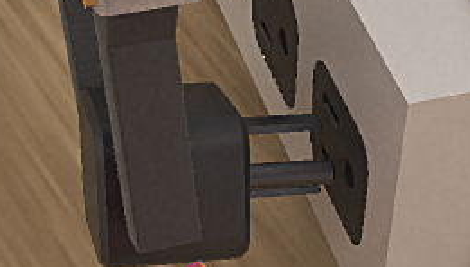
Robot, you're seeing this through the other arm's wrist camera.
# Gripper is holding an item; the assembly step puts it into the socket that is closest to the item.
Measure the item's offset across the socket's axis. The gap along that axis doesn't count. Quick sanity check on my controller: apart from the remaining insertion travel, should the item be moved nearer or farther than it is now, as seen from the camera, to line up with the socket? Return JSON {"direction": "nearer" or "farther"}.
{"direction": "nearer"}
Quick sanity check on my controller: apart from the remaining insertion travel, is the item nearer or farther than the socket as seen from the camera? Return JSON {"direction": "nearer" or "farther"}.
{"direction": "farther"}
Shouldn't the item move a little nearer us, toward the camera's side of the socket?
Yes
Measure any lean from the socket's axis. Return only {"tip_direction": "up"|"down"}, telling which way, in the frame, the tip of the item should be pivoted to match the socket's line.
{"tip_direction": "up"}
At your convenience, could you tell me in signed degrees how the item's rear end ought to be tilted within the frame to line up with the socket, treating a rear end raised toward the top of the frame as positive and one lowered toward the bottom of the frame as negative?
-7°
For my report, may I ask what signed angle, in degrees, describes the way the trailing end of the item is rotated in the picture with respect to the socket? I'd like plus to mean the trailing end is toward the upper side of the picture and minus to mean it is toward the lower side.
+7°
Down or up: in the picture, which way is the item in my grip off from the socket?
down
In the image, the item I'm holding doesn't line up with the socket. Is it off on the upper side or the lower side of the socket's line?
lower
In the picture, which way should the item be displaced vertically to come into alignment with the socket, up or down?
Up
